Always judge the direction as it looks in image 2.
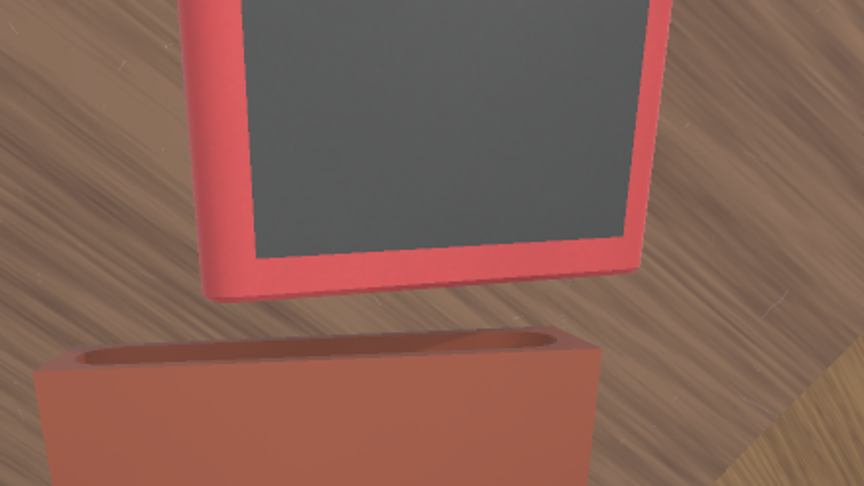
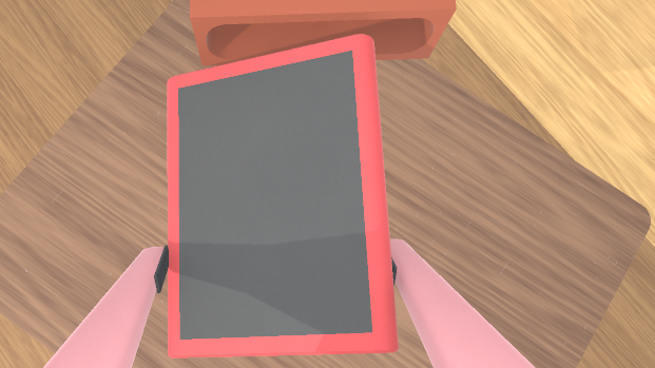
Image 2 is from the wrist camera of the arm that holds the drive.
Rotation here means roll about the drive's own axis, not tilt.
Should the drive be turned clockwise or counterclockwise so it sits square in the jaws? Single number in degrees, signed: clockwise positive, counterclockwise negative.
17
